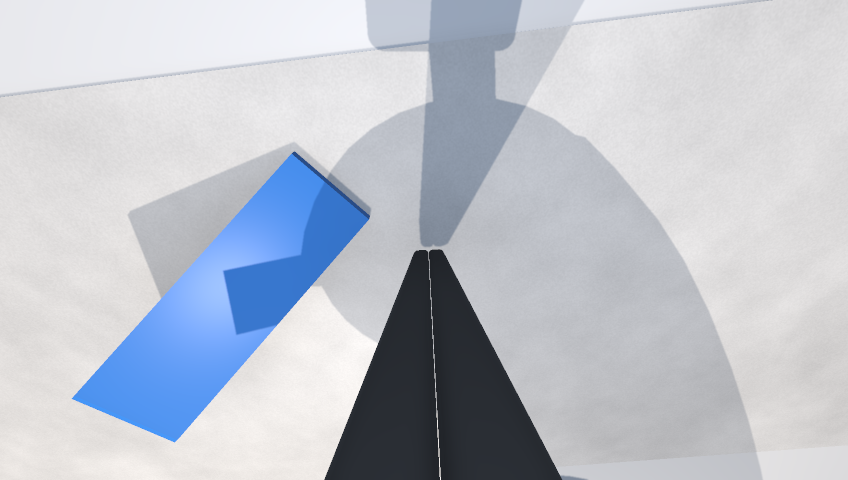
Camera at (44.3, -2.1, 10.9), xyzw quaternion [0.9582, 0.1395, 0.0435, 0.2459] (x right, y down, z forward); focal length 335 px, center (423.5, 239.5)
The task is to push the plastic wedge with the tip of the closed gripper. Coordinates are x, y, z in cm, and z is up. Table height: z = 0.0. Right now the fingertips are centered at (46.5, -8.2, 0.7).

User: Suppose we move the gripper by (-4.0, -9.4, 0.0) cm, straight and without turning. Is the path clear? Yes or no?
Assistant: Yes
